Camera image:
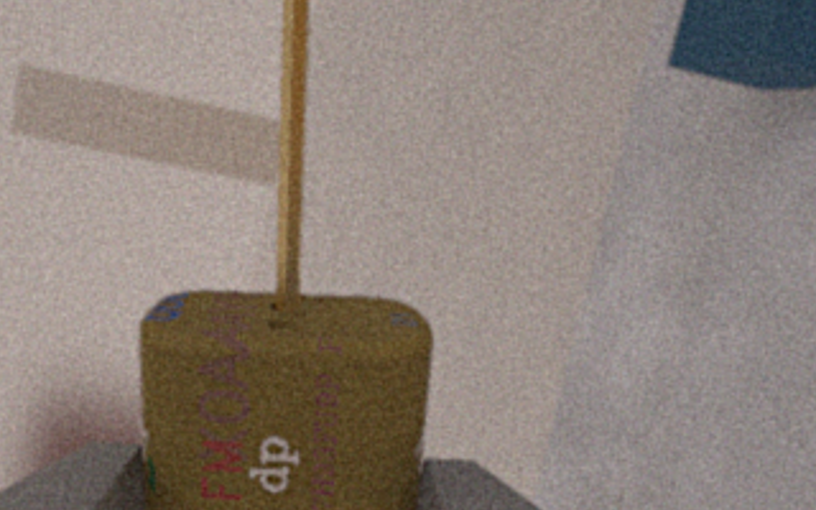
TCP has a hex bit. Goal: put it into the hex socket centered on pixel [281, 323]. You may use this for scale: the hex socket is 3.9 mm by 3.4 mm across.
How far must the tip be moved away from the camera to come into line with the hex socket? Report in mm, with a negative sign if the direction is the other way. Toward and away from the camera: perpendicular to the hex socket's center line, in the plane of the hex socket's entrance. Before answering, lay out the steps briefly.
Tip at [287, 308], hex socket at [281, 323]
Gap along the axis ≈ 1.1 mm
Pushed straight in, it lands at [287, 316]
Its miss has a component of 7.1 px away from the camera
Scale that way ≈ 2.88 px/mm
Offset = 7.1 / 2.88 = 2.5 mm
Final answer: -2.5
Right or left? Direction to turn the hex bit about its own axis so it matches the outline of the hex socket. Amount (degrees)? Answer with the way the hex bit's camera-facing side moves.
Hard to tell from this view: probably between 24° left and 23° right. A closer look or another angle would help.
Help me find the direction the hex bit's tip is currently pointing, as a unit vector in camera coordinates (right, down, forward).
[-0.03, 0.94, 0.35]
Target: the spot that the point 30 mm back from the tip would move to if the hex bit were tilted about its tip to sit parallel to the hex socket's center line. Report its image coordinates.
[294, 63]
